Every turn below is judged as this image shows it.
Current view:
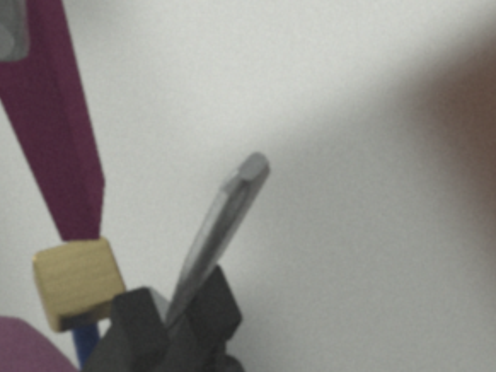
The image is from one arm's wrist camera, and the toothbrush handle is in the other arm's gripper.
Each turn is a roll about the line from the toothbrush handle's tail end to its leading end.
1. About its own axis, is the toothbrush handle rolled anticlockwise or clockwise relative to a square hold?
Anticlockwise
